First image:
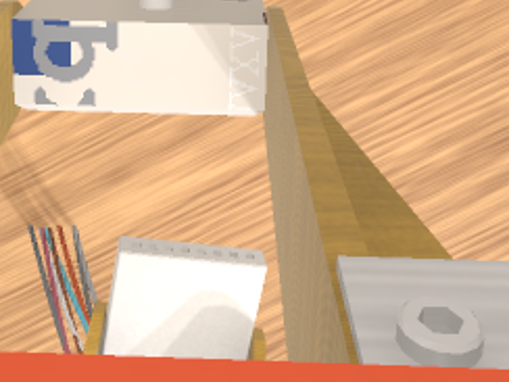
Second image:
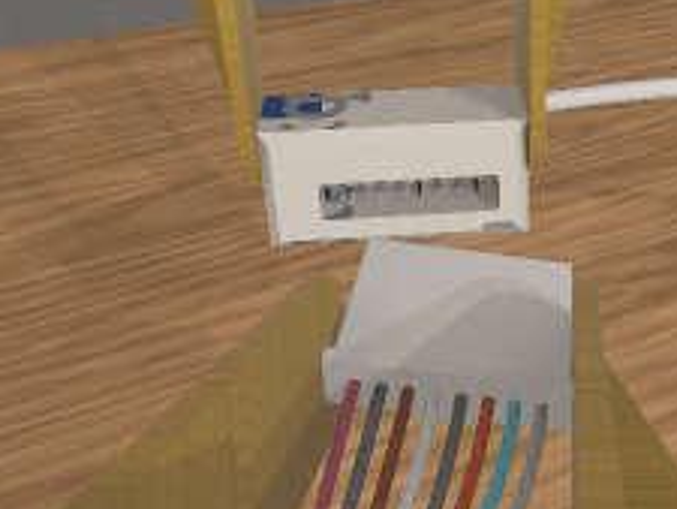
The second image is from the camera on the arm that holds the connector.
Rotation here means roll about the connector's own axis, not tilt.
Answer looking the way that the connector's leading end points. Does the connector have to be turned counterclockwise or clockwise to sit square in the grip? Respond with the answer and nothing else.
counterclockwise
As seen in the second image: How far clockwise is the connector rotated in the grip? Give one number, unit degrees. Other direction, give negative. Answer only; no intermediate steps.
7
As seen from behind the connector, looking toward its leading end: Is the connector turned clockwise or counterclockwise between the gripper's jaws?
clockwise
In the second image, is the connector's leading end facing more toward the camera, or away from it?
away
